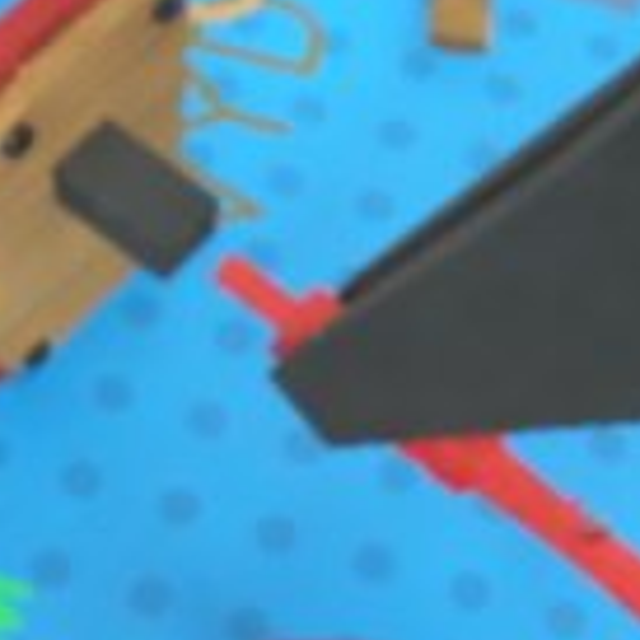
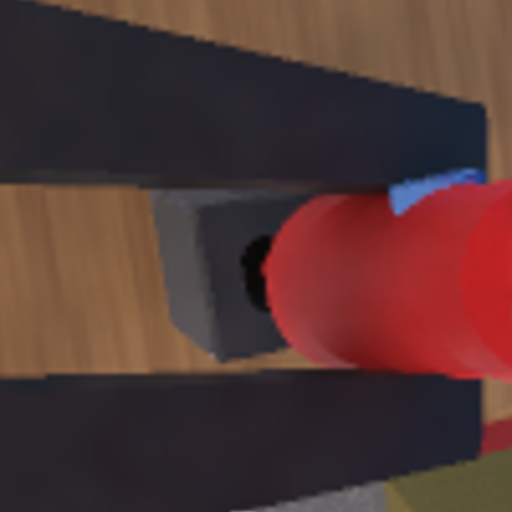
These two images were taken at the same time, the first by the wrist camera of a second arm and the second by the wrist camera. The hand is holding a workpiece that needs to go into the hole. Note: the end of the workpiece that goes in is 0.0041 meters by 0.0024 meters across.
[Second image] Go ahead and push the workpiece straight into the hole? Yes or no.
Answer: No. Tilt the workpiece's rear end 8° left and 6° toward the bottom of the picture, pivoting on its leading end. Then guide it straight in.

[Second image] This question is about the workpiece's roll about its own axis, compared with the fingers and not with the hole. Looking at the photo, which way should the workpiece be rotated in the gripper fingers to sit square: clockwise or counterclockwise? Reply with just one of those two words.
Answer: clockwise
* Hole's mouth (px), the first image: [192, 242]
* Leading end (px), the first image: [221, 265]
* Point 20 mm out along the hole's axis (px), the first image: [333, 349]
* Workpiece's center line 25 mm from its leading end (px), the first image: [403, 402]
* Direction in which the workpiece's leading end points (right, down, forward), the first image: [-0.79, -0.61, 0.02]
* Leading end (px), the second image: [286, 281]
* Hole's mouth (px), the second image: [269, 274]
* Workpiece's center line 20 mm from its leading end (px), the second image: [414, 280]
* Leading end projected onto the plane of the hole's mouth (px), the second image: [272, 274]
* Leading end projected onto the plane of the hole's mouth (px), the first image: [192, 243]
